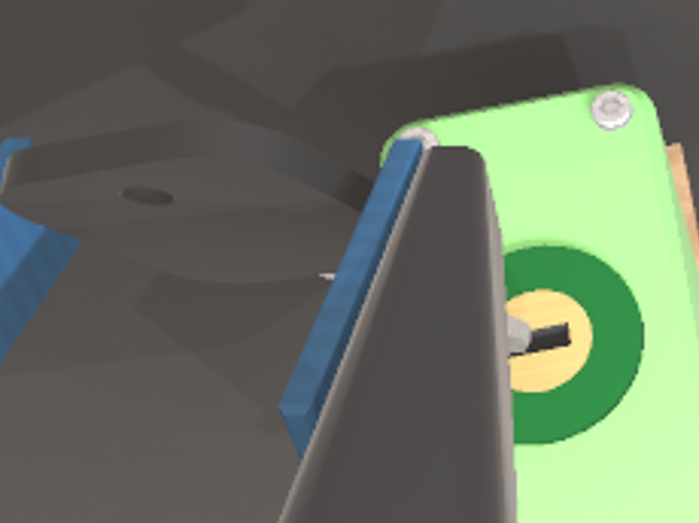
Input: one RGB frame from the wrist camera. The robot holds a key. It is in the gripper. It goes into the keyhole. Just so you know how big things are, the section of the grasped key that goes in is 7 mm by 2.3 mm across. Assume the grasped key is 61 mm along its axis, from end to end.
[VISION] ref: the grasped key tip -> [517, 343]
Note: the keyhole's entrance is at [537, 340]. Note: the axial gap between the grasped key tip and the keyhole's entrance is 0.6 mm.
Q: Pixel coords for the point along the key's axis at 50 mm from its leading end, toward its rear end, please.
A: [204, 202]
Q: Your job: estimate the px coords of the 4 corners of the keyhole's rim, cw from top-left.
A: [504, 335], [568, 322], [571, 345], [506, 358]
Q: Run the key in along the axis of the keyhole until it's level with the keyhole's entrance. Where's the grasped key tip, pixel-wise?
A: [518, 345]
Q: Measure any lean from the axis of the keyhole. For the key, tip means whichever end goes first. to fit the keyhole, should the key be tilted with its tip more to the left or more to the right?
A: left
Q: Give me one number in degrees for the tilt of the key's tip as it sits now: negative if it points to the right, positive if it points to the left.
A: -18.4°
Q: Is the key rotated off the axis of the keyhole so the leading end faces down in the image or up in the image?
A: Up
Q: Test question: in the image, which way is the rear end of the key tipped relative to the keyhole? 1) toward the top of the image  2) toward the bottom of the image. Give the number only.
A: 2
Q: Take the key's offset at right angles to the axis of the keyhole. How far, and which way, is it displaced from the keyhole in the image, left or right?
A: 2 mm left
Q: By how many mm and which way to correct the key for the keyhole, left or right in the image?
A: 2 mm right
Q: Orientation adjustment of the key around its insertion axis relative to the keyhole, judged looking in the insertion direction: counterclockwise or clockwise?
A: counterclockwise
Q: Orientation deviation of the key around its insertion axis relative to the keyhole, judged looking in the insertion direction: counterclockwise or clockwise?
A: clockwise
